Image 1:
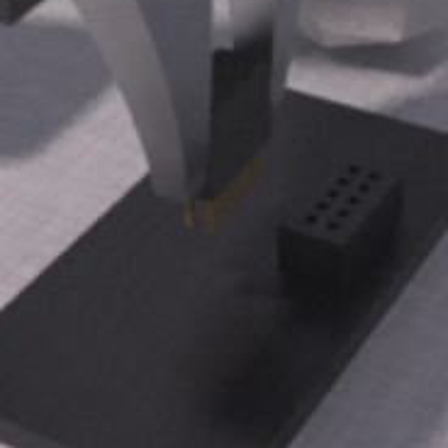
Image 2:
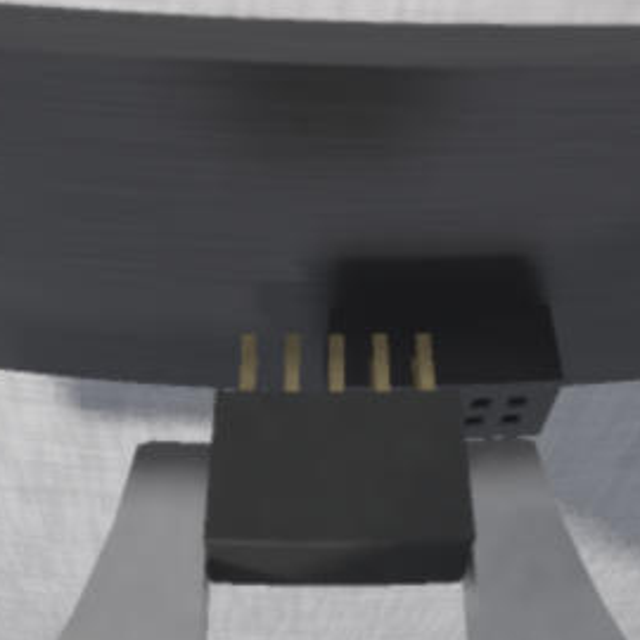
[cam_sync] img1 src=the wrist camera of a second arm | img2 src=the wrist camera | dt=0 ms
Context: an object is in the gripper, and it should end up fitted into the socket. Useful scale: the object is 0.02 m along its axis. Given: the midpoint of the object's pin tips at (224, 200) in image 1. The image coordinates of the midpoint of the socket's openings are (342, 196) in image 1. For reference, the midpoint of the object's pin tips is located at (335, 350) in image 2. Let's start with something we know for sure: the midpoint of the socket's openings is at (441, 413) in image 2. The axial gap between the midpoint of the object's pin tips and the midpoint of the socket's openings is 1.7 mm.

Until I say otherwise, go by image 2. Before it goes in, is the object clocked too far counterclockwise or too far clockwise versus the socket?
counterclockwise
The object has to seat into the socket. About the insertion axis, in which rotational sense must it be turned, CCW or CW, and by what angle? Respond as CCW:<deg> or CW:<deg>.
CW:2
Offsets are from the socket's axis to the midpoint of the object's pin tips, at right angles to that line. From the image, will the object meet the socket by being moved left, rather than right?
No
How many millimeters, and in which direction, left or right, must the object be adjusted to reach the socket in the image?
9 mm, right
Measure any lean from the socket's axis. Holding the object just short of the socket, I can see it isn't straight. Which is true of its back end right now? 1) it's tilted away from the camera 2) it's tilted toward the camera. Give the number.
2
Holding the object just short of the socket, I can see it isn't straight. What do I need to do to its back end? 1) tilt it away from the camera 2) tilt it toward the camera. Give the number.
1
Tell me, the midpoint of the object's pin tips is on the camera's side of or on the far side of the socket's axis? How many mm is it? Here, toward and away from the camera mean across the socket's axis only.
15 mm to the camera's side
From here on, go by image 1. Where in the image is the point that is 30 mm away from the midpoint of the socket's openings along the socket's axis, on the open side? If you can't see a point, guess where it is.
(345, 19)
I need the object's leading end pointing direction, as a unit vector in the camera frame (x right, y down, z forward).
[0.04, 0.78, 0.63]
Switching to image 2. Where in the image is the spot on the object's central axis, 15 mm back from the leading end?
(337, 506)
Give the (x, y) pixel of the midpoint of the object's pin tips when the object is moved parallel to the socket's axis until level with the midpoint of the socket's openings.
(335, 334)
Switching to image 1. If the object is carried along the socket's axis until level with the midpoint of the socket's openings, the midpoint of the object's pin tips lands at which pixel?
(225, 209)
